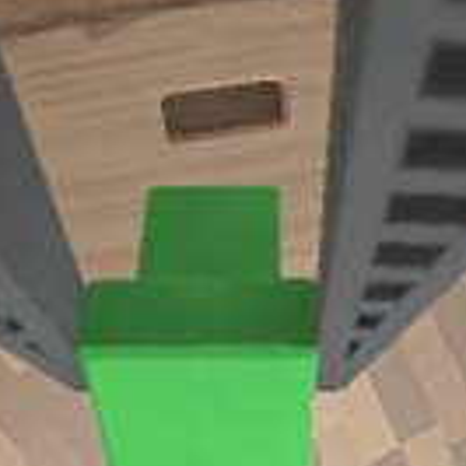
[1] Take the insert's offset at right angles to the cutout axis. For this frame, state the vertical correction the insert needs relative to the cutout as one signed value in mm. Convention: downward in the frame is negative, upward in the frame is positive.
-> +8.5 mm
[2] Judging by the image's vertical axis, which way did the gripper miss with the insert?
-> Down
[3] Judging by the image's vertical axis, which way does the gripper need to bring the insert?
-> Up
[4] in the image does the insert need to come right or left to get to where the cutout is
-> right
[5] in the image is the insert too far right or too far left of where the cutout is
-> too far left
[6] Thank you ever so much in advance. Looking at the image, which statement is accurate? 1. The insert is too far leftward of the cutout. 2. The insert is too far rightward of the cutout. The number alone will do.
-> 1
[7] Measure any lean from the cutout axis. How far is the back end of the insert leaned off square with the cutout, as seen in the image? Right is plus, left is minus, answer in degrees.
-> -12.6°
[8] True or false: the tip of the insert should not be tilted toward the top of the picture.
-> True
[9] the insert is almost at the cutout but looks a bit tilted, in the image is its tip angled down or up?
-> its tip is angled up.
